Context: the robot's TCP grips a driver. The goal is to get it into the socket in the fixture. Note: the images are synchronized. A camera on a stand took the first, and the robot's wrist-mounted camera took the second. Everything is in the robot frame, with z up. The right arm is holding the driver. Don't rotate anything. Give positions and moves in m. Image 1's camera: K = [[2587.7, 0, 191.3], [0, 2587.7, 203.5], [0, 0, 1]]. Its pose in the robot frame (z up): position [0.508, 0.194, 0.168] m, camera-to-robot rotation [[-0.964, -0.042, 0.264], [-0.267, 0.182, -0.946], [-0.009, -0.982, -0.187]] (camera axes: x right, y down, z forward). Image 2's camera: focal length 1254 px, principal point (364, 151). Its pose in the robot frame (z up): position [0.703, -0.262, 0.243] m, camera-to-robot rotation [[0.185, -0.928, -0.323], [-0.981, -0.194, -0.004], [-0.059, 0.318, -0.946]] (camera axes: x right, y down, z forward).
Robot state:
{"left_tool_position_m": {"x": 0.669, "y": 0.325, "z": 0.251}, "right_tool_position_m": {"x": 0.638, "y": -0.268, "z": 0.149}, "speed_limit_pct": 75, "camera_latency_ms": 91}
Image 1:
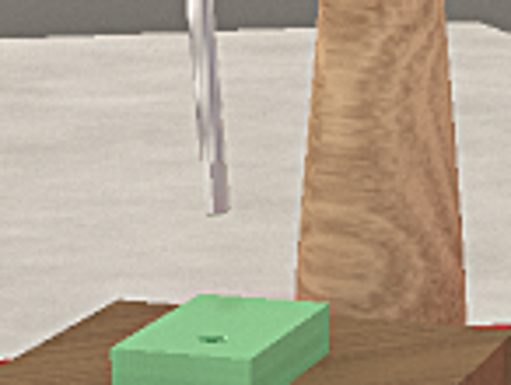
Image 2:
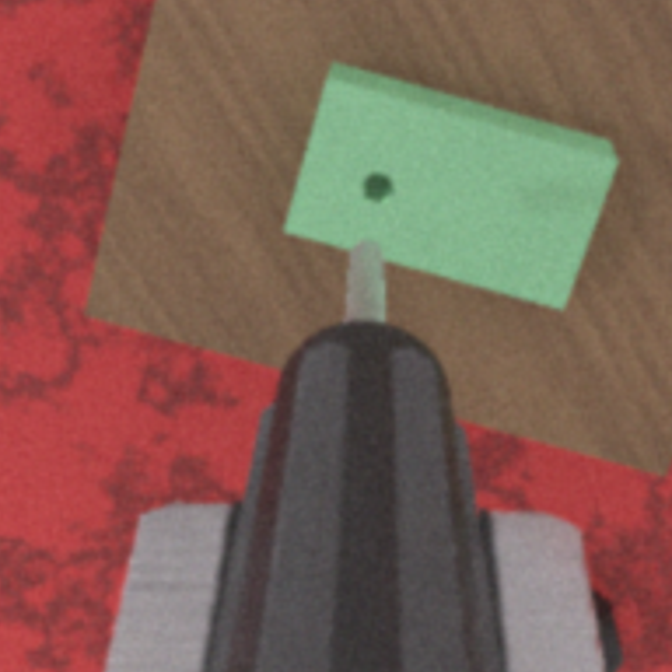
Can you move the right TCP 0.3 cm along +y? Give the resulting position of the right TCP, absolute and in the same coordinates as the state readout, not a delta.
{"x": 0.638, "y": -0.265, "z": 0.149}

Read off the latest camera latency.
91 ms
